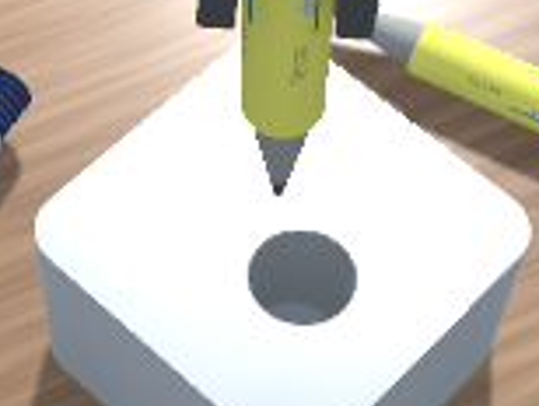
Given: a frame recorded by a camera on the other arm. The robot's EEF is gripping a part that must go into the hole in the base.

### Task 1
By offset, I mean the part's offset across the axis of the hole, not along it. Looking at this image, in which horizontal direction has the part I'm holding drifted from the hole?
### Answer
To the left.

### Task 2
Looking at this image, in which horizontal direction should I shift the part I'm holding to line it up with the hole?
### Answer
To the right.

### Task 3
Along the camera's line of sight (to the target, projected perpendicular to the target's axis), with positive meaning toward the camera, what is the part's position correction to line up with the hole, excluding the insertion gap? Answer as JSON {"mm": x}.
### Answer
{"mm": -1.4}

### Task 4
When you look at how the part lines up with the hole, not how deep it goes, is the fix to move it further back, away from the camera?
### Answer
Yes

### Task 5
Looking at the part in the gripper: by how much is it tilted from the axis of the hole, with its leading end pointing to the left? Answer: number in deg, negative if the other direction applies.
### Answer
-1

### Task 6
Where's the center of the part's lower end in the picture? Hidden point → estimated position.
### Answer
(278, 194)

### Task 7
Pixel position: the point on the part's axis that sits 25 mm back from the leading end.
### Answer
(282, 118)

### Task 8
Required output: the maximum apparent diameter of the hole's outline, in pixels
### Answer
107 px

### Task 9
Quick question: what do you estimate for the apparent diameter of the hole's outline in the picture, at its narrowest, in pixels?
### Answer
93 px

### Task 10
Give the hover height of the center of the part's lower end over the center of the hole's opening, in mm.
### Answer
31.2 mm

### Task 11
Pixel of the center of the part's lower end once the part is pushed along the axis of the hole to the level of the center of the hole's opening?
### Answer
(269, 278)
